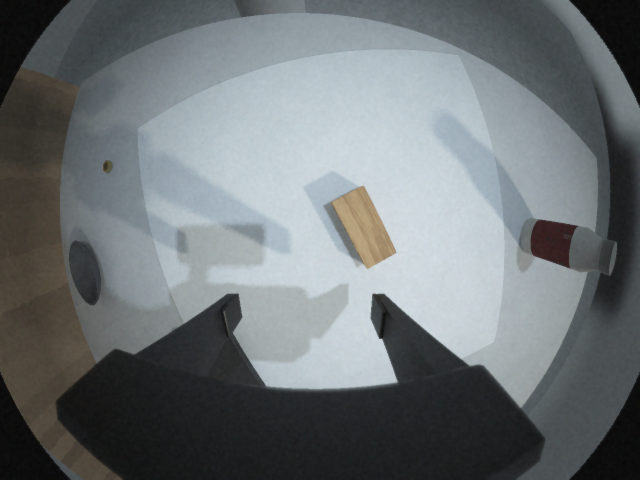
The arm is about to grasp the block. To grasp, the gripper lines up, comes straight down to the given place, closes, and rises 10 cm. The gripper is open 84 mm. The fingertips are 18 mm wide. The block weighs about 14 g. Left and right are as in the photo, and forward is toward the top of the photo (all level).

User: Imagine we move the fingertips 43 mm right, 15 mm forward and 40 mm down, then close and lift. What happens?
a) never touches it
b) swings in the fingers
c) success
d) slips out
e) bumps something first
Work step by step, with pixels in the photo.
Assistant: Open fingertips: [308, 266] and [411, 263]
Their height above the table: 7 mm
Way in: clear.
The fingers overlap it by 10 mm from their tips.
They meet a corner or a slope.
That's too steep for friction to hold.
Answer: d

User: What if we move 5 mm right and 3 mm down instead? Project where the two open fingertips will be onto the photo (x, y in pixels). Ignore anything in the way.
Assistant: [249, 304] and [378, 303]
